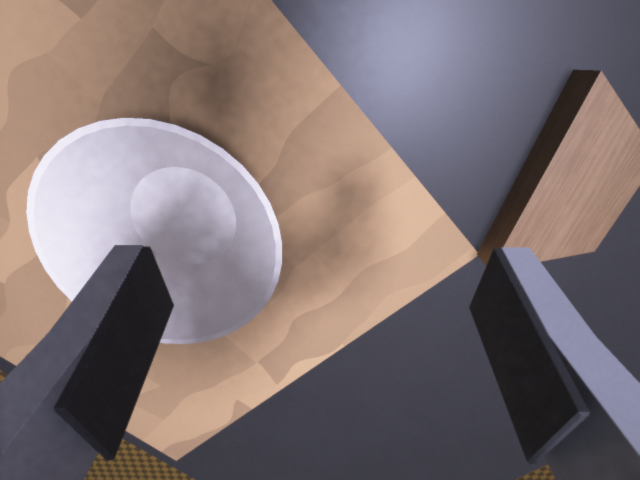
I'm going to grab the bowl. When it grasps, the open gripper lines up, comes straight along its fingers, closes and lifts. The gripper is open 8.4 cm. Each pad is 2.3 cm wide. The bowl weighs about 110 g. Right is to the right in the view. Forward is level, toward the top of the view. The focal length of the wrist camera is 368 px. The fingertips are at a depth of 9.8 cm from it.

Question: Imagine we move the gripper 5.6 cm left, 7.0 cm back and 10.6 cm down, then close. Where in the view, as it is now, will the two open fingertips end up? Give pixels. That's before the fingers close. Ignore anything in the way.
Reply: (160, 283) and (298, 284)

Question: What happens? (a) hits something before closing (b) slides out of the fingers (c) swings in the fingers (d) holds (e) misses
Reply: c
